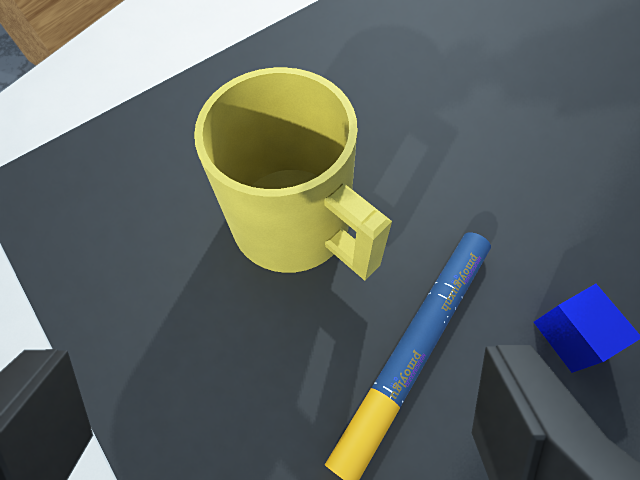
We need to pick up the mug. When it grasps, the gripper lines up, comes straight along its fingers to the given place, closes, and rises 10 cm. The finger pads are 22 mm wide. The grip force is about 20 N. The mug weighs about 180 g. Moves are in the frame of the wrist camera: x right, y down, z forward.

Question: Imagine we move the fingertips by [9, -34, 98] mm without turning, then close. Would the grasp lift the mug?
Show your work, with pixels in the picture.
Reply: Open fingertips: [227, 233] and [418, 231]
Their height above the table: 67 mm
Way in: clear.
The fingers overlap it by 4 mm from their tips.
They meet a corner or a slope.
That's too steep for friction to hold.
Answer: No.
